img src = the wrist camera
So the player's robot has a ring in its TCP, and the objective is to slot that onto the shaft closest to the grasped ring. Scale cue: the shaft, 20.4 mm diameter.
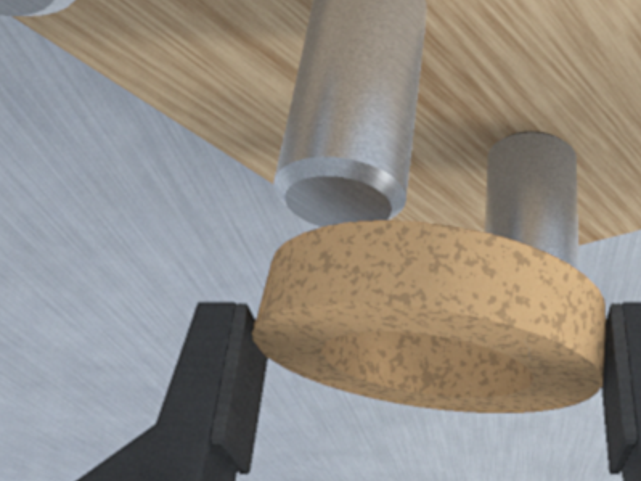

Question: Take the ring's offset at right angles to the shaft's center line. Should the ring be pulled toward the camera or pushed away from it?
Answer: pulled
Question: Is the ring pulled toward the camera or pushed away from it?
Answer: pushed
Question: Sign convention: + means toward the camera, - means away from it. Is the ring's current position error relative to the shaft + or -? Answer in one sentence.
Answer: The error is -.
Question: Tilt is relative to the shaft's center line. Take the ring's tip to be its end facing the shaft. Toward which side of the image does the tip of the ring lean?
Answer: Right
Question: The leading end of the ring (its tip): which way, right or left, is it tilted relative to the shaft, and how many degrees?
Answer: Right, 4°
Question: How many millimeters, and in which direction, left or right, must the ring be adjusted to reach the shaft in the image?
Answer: 16.5 mm, left
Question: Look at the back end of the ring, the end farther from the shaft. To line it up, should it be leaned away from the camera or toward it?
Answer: Toward it
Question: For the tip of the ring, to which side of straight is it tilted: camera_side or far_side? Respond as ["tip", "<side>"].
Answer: ["tip", "camera_side"]
